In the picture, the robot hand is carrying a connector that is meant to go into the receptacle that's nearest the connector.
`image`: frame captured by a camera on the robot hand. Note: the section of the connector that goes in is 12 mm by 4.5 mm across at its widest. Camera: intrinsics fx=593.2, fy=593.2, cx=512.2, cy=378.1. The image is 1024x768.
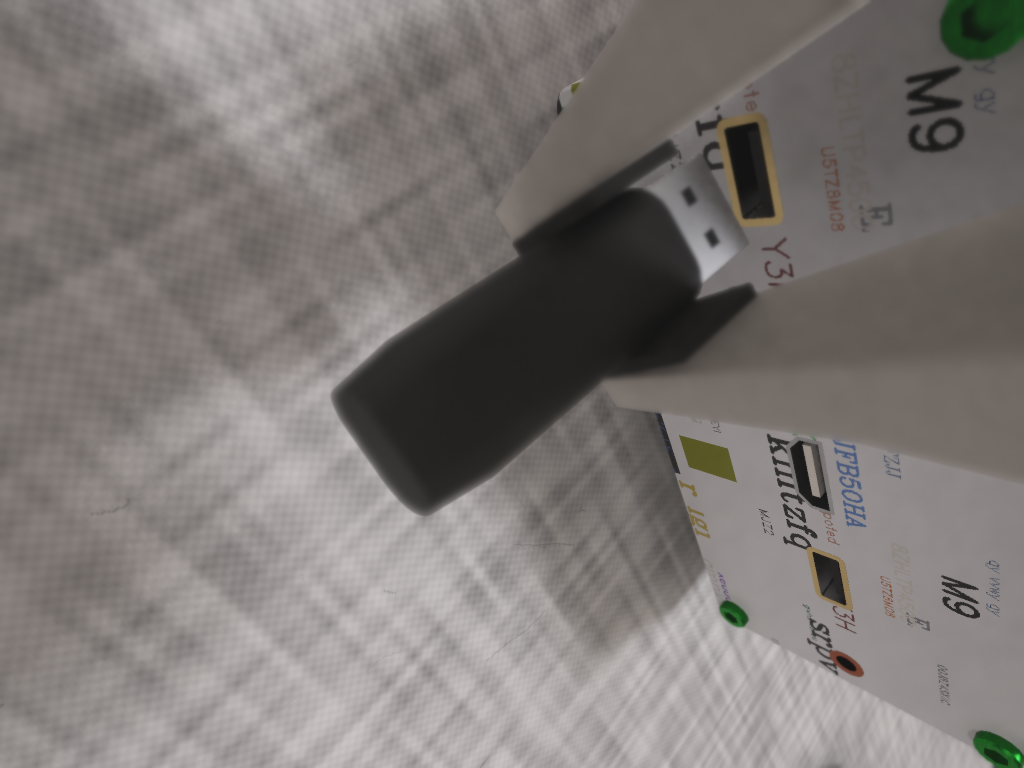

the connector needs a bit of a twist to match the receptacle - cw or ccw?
cw
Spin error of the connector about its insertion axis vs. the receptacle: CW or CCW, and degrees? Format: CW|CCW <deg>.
CCW 19
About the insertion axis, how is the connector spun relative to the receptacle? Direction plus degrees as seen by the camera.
CCW 19°
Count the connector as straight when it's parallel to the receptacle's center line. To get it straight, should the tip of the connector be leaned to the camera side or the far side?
Lean it 3° to the camera side.
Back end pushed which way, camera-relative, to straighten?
Away from the camera.
